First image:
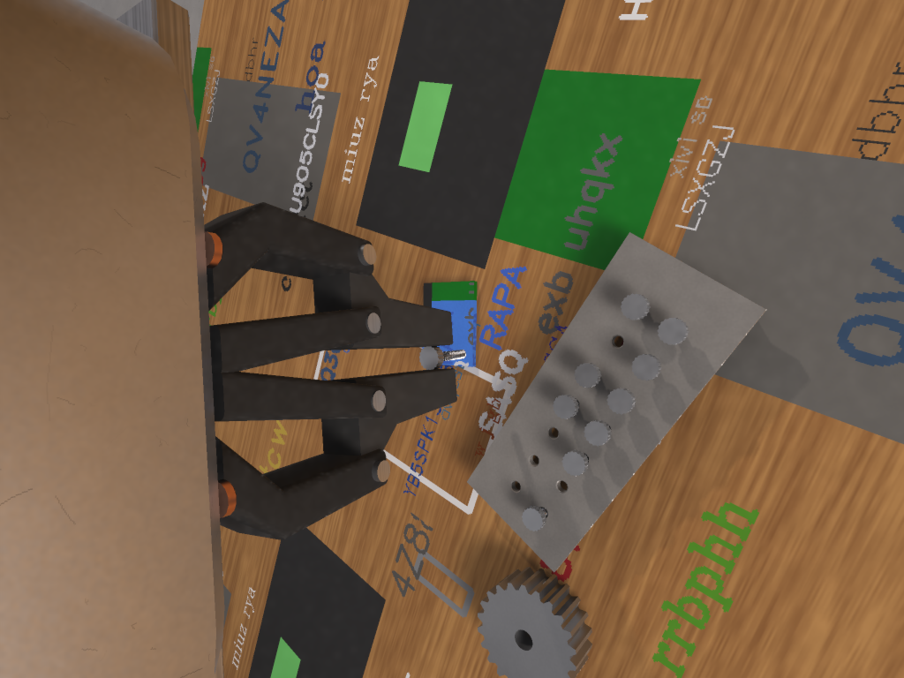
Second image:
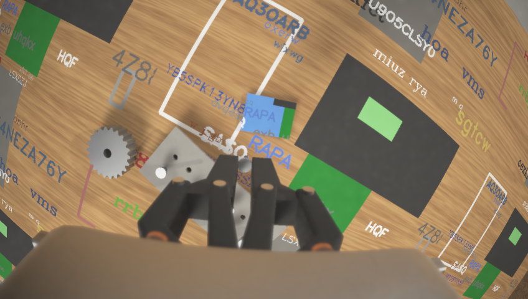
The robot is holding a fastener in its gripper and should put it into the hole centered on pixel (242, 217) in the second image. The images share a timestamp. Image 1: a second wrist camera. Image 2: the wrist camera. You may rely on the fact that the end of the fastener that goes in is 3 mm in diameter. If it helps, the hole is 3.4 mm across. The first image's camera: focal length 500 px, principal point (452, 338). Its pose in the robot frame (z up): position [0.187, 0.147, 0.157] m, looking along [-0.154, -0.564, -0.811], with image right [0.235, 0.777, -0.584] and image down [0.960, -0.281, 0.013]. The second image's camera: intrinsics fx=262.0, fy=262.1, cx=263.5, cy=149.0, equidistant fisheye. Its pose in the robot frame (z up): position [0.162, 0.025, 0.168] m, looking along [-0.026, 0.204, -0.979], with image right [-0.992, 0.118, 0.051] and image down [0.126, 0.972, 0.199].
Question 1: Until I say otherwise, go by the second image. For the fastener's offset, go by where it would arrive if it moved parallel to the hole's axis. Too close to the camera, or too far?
Too close.
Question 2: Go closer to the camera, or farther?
Farther.
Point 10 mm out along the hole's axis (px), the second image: (242, 224)
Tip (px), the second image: (246, 157)
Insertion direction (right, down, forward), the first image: [0.58, -0.01, 0.81]
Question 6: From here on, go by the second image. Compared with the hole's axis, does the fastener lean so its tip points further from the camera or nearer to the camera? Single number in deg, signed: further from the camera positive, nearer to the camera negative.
0
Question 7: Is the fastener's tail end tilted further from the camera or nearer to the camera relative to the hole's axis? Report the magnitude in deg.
0 deg
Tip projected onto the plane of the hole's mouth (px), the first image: (487, 352)
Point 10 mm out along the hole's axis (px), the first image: (605, 342)
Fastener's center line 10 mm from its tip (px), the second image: (245, 161)
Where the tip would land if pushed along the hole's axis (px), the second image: (246, 151)
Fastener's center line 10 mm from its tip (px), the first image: (443, 356)
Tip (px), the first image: (462, 354)
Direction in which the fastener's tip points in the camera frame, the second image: [-0.02, -0.19, 0.98]
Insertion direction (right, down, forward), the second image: [-0.05, -0.20, 0.98]
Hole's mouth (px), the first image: (617, 341)
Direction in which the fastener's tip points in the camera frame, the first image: [0.58, -0.04, 0.81]
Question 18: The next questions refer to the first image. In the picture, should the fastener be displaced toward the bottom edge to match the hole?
No
